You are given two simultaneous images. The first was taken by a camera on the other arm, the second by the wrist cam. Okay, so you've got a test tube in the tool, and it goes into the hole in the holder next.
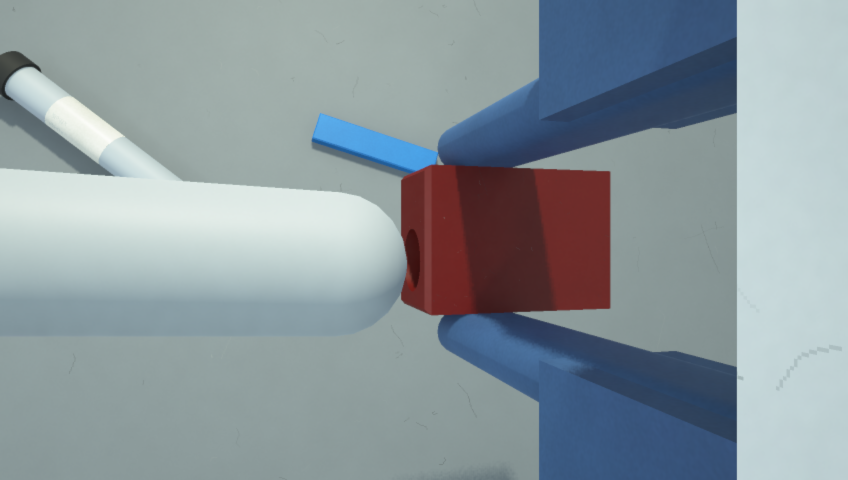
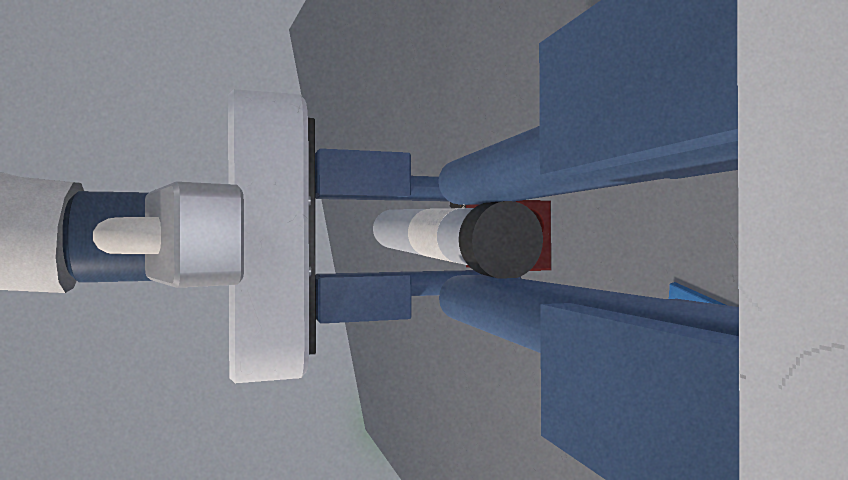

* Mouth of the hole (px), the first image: (411, 260)
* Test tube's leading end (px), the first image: (403, 266)
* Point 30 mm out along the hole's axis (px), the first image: (304, 261)
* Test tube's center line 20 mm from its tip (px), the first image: (235, 260)
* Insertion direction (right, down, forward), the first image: [0.96, 0.00, 0.28]
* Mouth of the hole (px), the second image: (529, 225)
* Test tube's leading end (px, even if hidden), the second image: (387, 228)
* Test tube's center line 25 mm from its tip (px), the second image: (403, 229)
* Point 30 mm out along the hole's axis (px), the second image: (559, 223)
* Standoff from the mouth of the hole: 24 mm
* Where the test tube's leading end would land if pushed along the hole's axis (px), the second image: (374, 229)
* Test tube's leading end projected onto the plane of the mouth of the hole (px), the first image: (576, 264)

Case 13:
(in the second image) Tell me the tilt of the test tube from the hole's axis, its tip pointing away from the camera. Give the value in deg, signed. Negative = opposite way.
0

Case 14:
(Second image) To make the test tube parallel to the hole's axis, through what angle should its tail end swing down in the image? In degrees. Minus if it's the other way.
-3

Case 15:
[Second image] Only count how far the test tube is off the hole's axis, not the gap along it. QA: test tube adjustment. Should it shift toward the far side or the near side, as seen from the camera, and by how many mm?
Far side, 89 mm

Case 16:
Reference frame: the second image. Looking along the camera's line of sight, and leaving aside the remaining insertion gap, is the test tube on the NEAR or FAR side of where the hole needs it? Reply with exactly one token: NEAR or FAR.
NEAR
